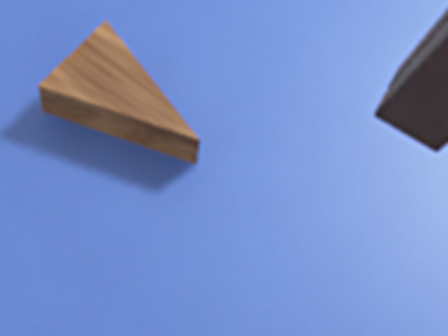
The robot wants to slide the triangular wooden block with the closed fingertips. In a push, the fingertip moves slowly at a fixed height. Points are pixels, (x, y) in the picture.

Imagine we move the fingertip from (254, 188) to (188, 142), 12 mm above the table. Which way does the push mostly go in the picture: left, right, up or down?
left

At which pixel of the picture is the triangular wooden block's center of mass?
(114, 93)

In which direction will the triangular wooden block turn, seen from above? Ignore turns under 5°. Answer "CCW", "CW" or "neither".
neither
